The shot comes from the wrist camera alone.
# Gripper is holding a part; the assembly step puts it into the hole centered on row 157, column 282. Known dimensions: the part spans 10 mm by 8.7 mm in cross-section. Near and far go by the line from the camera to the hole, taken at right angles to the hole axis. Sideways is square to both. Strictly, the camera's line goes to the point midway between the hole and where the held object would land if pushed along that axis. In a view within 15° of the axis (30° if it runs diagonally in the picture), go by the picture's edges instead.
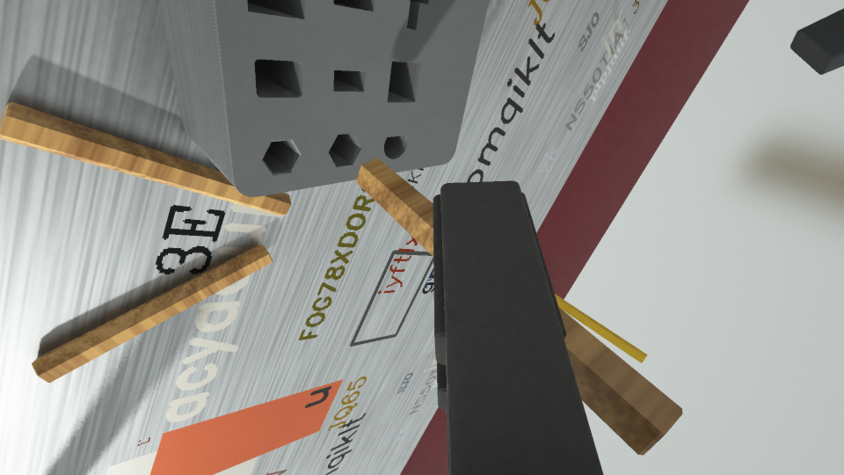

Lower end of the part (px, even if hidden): (371, 174)
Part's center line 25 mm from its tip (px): (425, 222)
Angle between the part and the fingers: 37 degrees
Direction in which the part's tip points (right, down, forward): [-0.59, -0.55, 0.59]
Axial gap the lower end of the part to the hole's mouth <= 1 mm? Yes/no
No
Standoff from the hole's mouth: 18.0 mm
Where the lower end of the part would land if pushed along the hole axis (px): (336, 151)
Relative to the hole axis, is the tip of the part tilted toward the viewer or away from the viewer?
Away
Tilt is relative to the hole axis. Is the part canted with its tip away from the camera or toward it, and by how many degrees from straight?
Tip away from the camera, 2°
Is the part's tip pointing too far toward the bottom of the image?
No
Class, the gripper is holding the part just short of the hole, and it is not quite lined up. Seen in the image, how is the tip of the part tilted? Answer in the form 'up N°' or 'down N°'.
up 6°
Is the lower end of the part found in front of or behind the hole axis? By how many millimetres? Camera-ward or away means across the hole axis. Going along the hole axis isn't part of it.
12.9 mm behind
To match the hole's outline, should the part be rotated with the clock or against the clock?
with
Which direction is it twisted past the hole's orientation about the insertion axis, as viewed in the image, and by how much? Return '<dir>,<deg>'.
counterclockwise,18
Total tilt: 6 degrees
